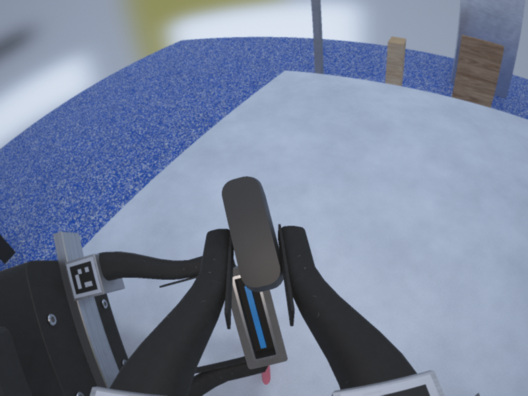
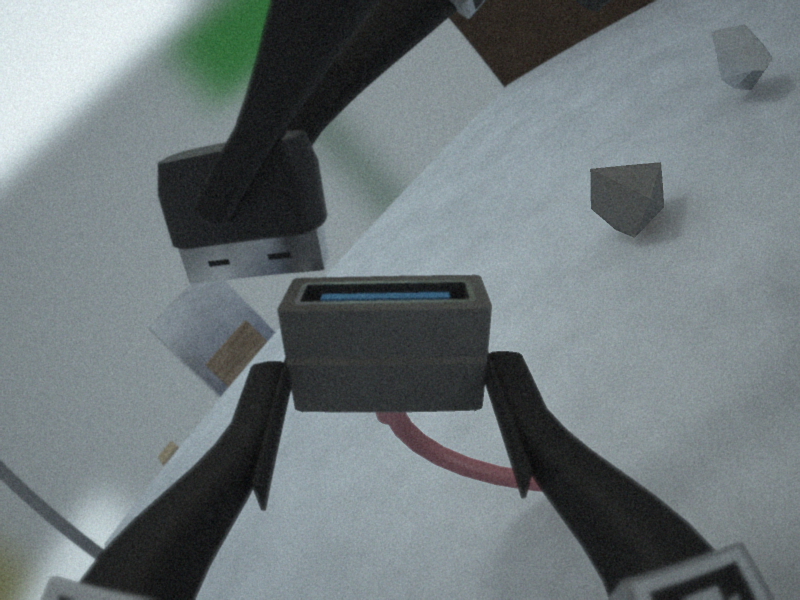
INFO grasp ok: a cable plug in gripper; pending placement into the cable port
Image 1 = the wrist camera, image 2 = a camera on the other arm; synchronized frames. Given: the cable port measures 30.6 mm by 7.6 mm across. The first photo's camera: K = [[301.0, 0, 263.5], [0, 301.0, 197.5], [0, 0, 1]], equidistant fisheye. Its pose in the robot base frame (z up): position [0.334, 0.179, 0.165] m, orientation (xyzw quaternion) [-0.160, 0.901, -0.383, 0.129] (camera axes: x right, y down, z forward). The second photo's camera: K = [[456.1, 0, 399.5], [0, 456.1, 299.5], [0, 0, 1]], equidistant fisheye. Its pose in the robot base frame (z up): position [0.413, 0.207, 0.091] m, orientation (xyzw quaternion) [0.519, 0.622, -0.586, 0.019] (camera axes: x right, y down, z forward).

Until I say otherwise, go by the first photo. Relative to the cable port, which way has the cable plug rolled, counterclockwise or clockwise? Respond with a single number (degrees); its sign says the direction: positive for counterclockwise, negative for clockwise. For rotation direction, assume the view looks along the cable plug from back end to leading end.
0.0
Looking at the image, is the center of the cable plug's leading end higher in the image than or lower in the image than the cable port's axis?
higher
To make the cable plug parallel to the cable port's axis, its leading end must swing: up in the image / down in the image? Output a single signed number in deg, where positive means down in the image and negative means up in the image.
-3.1
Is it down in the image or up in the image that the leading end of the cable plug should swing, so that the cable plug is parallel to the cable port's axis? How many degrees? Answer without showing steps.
up, 3.1°
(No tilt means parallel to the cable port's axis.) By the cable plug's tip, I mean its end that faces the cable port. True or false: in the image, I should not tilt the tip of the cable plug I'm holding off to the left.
False
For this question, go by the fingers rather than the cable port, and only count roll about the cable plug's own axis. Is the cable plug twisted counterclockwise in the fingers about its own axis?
yes
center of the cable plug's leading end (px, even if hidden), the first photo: (260, 239)
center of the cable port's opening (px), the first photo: (255, 318)
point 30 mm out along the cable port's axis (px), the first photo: (253, 343)
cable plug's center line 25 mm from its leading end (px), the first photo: (250, 231)
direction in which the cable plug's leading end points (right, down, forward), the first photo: [0.08, 0.22, 0.97]
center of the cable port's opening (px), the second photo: (384, 291)
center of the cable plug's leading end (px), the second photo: (257, 270)
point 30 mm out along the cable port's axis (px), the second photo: (378, 126)
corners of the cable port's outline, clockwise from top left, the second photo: (307, 284), (464, 282), (470, 299), (299, 302)
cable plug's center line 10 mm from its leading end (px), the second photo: (246, 225)
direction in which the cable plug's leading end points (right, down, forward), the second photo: [0.10, 0.85, 0.51]
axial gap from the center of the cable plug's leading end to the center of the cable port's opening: 1.5 mm
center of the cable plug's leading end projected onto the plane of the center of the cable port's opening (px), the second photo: (258, 276)
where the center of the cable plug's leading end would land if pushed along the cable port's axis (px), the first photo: (260, 239)
